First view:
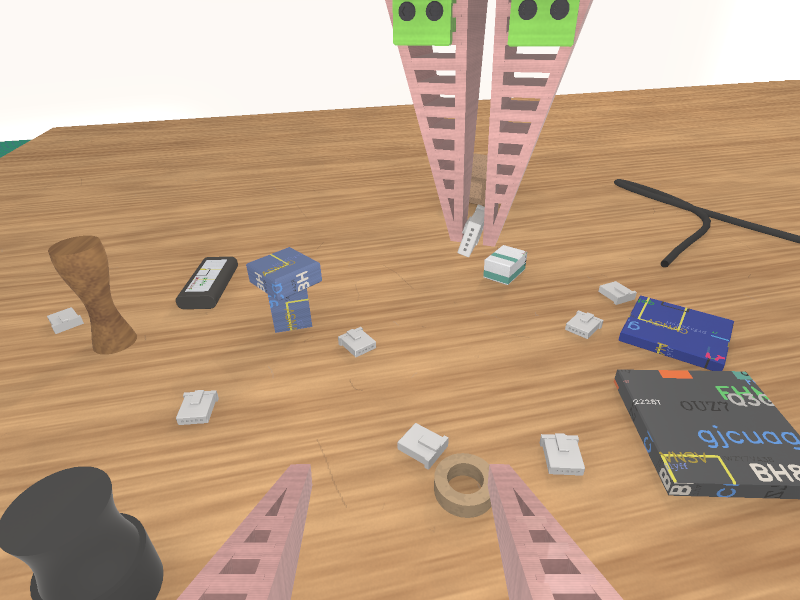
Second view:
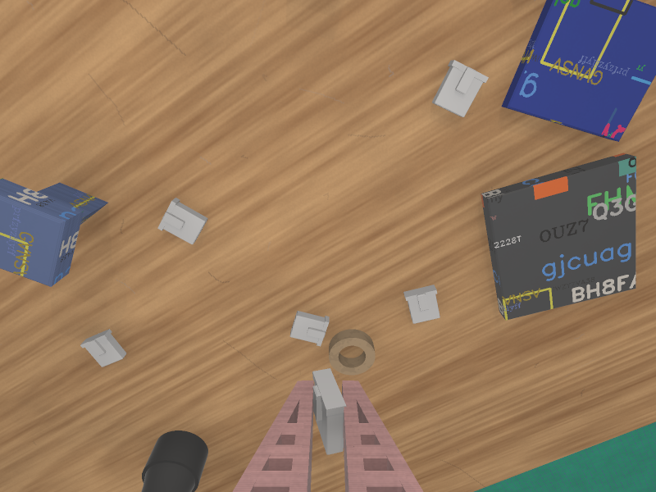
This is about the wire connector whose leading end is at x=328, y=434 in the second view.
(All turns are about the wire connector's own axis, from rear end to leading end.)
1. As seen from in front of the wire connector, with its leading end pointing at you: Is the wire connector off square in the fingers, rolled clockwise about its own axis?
Yes

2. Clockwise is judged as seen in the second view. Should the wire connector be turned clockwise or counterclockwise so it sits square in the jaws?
Clockwise

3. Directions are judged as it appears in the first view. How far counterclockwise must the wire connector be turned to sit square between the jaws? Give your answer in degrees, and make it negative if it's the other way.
15

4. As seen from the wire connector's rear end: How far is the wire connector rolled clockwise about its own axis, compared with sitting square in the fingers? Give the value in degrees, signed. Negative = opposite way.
-15

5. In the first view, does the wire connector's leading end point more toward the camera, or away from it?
Toward
